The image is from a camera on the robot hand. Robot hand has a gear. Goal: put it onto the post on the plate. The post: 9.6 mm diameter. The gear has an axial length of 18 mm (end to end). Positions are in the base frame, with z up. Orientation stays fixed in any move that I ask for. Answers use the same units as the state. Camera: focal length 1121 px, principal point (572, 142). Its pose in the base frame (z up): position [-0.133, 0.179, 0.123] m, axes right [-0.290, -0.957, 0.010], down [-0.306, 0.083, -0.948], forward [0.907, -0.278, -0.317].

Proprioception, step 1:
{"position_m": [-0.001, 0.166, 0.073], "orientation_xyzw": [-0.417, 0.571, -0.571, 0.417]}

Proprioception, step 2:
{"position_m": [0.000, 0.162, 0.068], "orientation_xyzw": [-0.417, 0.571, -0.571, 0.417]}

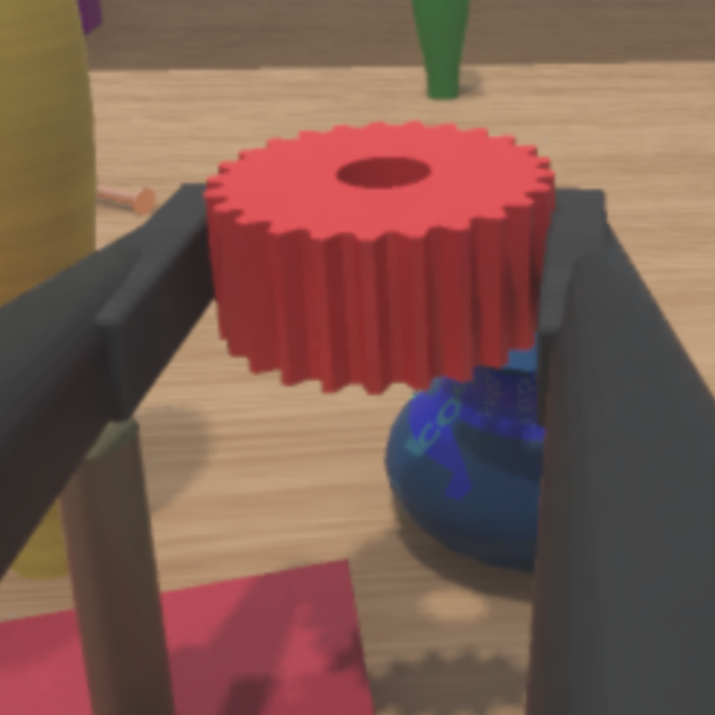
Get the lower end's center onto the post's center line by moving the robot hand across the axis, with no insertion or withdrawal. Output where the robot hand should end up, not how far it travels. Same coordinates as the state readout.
[-0.004, 0.197, 0.068]

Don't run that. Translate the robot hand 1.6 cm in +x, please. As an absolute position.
[0.016, 0.162, 0.068]

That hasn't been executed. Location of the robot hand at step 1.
[-0.001, 0.166, 0.073]
